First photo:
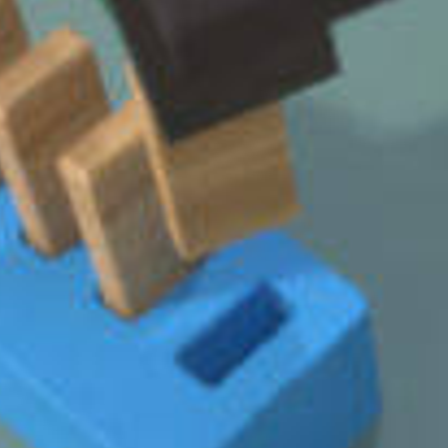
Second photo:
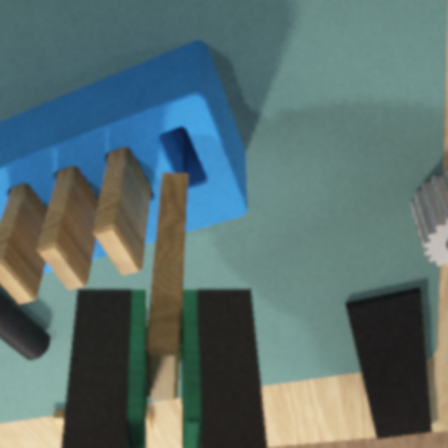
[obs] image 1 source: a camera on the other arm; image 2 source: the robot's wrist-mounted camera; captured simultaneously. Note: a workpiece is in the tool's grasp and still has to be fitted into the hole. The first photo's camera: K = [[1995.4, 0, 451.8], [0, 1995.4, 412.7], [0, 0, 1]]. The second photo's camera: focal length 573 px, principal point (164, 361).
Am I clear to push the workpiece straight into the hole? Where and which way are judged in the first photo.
No. Twist the workpiece 24 degrees anticlockwise, as seen from its rear end. Move the workpiece 2.7 mm to the left and 1.9 mm nearer to the camera. Then push it straight in.
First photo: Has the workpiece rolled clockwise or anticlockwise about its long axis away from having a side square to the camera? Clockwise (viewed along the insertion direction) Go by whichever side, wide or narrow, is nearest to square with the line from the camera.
anticlockwise
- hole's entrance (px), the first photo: (238, 331)
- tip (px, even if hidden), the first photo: (235, 225)
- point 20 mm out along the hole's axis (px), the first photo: (216, 241)
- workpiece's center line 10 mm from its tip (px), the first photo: (225, 174)
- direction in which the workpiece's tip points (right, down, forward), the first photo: [0.03, 0.50, 0.86]
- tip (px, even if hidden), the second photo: (174, 199)
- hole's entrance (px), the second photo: (183, 159)
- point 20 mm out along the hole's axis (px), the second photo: (180, 210)
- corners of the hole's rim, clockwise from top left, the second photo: (157, 136), (184, 126), (208, 180), (182, 188)
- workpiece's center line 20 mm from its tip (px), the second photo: (170, 260)
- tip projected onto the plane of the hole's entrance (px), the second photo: (178, 148)
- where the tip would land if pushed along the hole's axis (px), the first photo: (255, 315)
